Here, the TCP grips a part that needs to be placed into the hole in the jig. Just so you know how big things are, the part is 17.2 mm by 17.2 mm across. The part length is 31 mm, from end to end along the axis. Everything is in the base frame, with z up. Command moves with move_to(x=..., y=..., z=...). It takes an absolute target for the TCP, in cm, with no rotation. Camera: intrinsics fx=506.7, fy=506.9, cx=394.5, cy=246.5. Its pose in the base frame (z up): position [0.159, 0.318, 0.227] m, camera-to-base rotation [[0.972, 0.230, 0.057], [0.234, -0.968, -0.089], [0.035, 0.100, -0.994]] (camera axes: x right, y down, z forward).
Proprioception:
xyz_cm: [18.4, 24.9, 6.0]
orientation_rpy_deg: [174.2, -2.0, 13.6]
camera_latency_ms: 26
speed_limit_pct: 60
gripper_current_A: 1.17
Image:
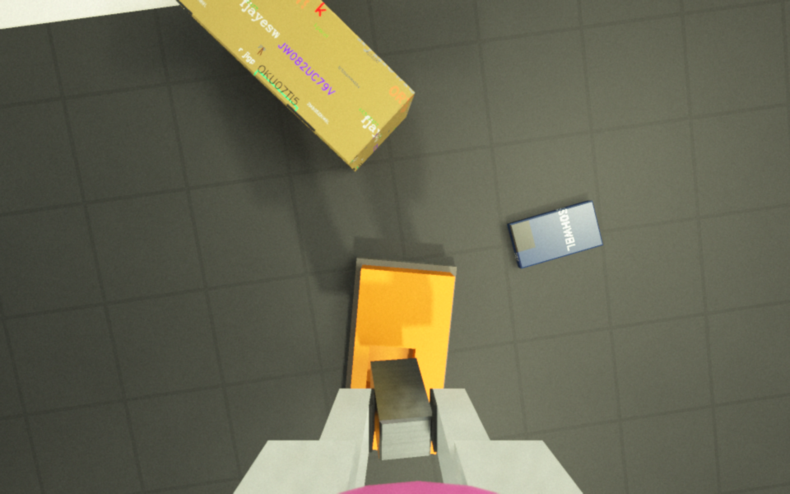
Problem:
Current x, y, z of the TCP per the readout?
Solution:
[18.4, 24.9, 6.0]
